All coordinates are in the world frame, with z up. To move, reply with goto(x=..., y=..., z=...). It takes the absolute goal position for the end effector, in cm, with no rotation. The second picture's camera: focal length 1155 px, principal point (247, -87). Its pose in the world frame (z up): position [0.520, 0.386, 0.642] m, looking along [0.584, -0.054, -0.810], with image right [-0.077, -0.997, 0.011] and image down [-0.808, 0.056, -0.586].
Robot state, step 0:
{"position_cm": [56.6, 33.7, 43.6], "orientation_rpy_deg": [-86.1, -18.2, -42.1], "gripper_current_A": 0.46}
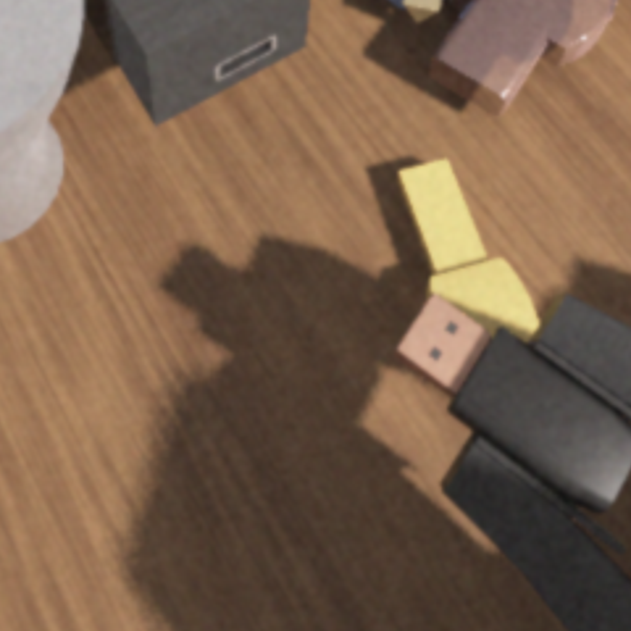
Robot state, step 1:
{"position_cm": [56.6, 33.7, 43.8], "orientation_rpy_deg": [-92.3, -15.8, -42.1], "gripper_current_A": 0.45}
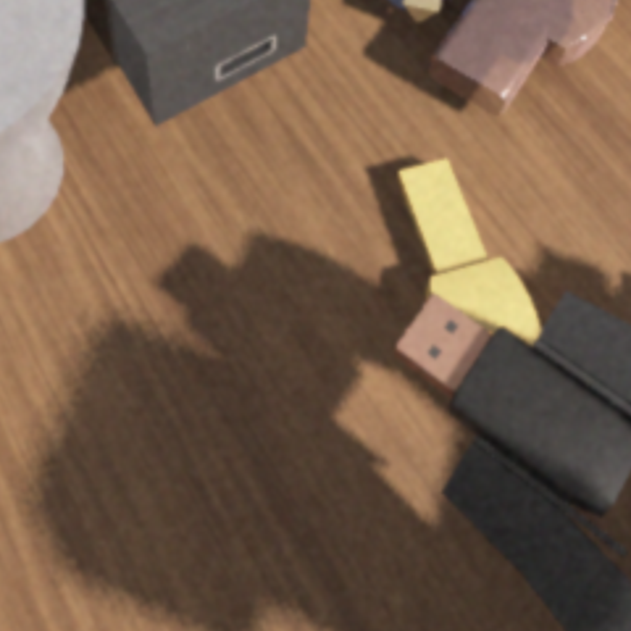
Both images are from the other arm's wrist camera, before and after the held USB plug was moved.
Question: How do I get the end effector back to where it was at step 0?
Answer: goto(x=56.6, y=33.7, z=43.6)
